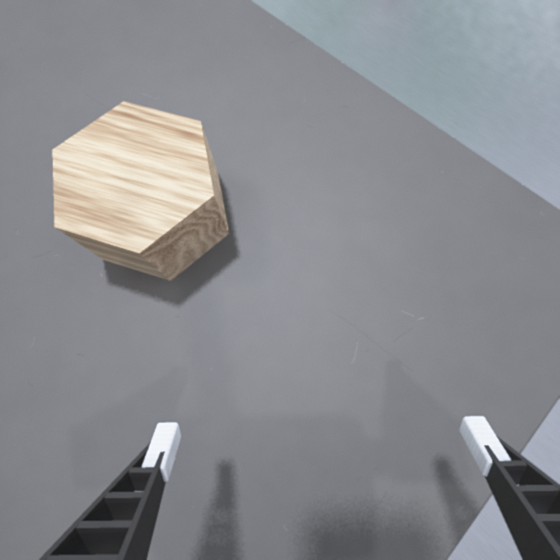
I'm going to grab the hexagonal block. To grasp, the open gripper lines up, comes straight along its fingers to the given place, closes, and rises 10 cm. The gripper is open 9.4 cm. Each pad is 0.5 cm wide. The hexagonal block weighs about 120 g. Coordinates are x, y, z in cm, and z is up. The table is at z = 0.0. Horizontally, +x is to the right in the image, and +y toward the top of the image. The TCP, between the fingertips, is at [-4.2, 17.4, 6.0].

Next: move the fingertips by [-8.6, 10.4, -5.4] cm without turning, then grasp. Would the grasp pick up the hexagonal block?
Yes.

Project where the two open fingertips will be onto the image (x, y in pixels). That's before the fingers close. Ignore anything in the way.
[75, 222] and [238, 217]

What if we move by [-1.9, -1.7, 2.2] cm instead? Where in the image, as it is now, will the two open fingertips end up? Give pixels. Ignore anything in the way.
[78, 508] and [433, 502]

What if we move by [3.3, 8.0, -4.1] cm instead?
[280, 251] and [464, 246]

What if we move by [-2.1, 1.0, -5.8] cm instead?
[175, 392] and [361, 388]

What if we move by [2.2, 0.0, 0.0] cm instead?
[244, 429] and [526, 423]
